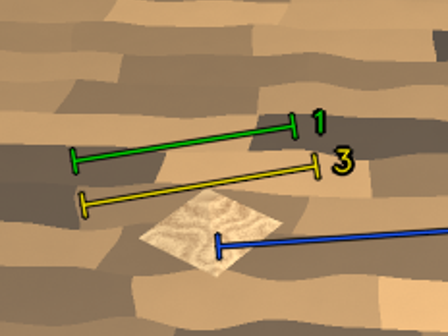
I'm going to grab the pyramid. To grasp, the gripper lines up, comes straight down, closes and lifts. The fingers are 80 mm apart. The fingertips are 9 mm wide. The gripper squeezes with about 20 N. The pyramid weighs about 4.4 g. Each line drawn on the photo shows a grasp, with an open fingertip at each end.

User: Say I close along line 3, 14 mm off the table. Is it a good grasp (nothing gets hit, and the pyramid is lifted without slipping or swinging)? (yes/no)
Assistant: no
